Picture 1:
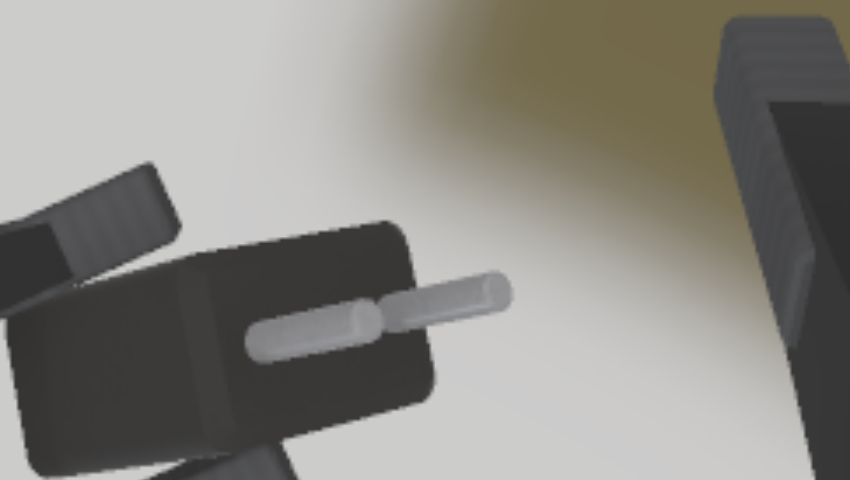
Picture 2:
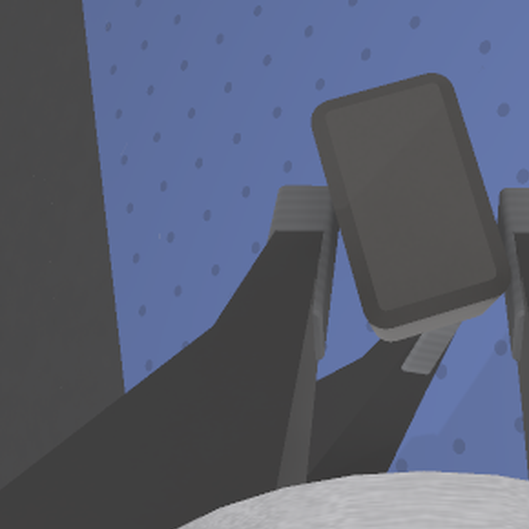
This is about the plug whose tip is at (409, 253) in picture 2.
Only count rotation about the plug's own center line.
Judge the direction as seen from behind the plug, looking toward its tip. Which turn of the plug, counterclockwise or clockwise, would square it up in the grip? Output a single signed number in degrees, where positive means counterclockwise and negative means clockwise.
-17
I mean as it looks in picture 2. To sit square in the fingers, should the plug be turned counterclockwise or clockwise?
clockwise
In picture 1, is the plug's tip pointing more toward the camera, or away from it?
toward
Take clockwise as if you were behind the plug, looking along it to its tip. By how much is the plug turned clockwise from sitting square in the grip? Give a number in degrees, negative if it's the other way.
-17
